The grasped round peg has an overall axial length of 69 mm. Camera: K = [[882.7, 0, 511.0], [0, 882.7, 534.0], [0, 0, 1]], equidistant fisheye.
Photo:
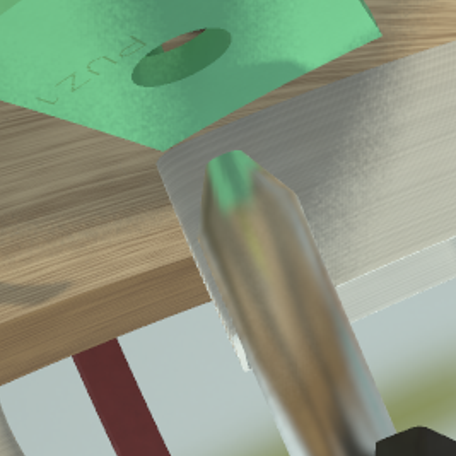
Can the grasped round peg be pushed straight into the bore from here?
Yes. It's lined up and straight, so push it straight in.
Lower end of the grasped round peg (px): [223, 159]
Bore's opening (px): [181, 58]
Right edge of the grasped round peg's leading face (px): [242, 151]
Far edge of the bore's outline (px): [189, 76]
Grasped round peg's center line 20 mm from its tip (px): [283, 305]
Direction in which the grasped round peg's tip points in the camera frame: [-0.37, -0.89, -0.26]
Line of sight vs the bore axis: 66.1°
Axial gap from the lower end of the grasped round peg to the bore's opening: 15.2 mm
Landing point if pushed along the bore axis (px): [180, 58]
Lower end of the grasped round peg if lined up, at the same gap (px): [224, 159]
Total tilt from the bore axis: 2.5°
